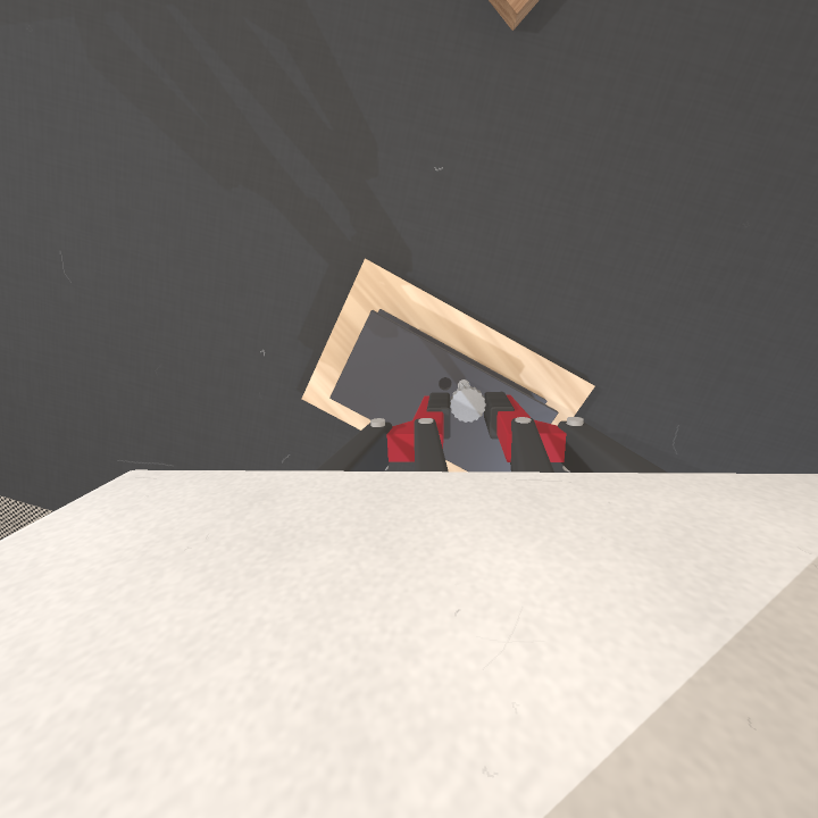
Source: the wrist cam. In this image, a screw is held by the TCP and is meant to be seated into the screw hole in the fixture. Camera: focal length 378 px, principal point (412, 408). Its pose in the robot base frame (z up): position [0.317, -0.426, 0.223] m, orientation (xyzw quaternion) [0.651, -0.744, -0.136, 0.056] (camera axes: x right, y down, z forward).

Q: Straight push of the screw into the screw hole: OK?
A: No. Move the screw 9.3 mm to the left. Then slide it straight in.

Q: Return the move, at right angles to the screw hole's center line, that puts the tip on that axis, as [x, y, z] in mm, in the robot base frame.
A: [1.3, 9.2, 0.0]

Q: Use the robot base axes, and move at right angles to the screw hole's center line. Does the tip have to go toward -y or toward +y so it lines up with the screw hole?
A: +y

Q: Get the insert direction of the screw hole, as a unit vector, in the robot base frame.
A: [0.00, 0.00, -1.00]

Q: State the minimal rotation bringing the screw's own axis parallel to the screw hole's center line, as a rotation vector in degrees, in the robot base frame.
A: [0, 0, 0]

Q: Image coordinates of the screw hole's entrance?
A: (445, 383)

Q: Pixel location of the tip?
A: (463, 385)

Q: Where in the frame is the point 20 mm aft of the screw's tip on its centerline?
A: (465, 394)

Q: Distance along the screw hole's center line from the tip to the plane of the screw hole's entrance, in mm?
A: Hard to tell when looking along the axis: roughly 0 to 20 mm. A side view would help.

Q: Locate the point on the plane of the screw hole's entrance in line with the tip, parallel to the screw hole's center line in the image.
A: (463, 384)

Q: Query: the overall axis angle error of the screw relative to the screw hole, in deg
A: 0°
